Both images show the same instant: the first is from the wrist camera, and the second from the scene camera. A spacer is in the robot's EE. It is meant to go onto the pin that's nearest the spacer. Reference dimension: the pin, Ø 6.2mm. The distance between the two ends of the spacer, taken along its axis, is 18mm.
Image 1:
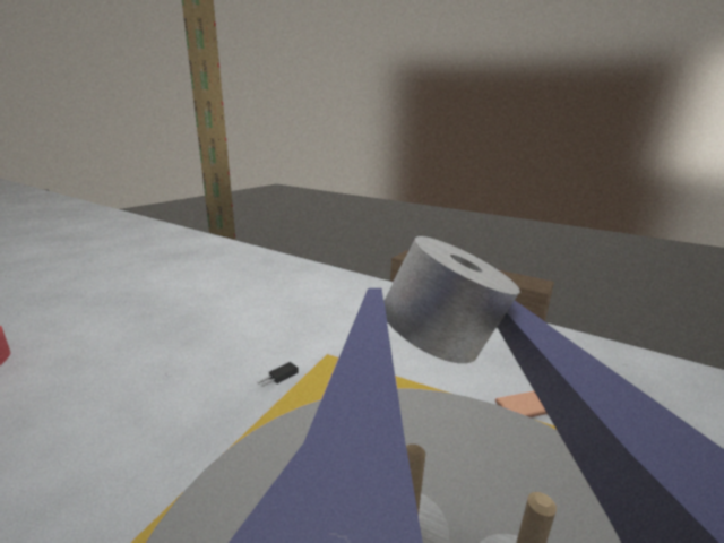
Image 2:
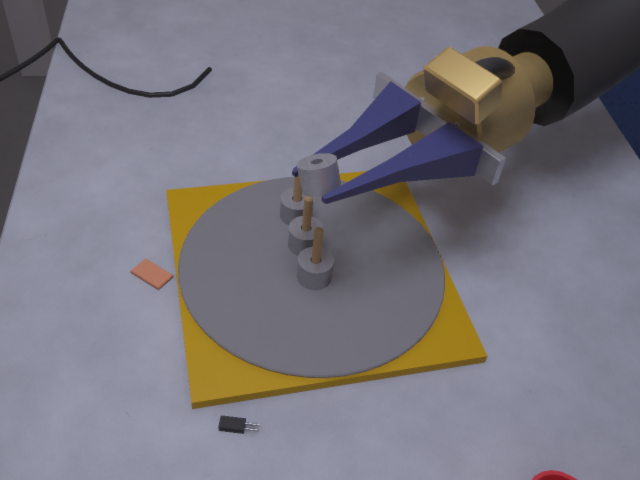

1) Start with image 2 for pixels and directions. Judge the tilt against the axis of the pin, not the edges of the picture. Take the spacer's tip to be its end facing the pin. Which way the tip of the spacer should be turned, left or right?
It should be turned to the left.
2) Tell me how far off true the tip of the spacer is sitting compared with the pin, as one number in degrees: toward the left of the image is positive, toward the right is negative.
-15°
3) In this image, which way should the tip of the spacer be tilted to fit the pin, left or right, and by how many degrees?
Left, 15 degrees
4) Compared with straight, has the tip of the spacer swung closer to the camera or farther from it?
closer
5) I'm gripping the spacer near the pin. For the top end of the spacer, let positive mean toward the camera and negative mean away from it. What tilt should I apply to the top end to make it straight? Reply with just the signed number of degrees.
16
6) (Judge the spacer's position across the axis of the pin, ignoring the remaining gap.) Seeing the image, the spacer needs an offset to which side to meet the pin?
The right
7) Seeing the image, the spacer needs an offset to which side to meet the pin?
The right
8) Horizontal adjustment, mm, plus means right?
1.1 mm
